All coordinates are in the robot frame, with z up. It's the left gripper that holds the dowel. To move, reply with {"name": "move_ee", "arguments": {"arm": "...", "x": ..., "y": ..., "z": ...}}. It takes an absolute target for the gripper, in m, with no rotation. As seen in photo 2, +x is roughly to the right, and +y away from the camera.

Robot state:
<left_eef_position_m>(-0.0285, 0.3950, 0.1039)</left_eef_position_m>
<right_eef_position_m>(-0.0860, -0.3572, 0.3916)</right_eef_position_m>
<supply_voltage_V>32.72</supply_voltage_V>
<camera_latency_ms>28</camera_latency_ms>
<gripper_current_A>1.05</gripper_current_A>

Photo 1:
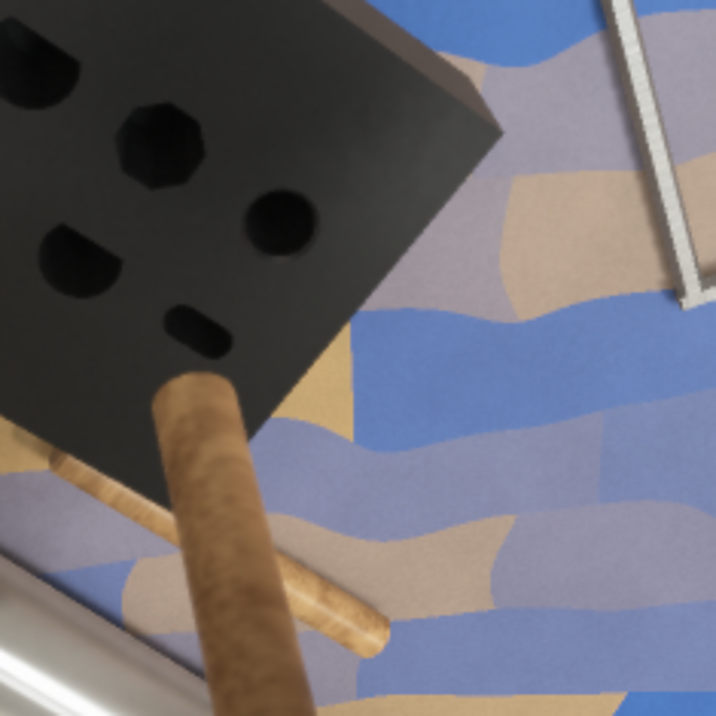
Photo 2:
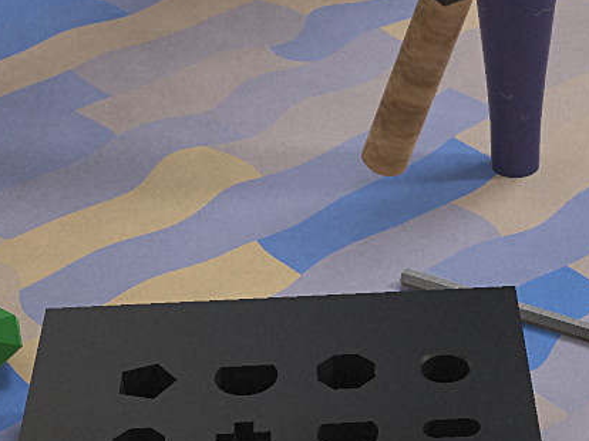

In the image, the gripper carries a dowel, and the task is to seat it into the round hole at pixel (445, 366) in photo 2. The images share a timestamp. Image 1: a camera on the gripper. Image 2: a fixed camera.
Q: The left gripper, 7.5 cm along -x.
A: {"name": "move_ee", "arguments": {"arm": "left", "x": -0.1035, "y": 0.3950, "z": 0.1039}}

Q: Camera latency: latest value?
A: 28 ms

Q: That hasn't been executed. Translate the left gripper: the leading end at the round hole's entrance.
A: {"name": "move_ee", "arguments": {"arm": "left", "x": -0.0191, "y": 0.3997, "z": 0.0605}}
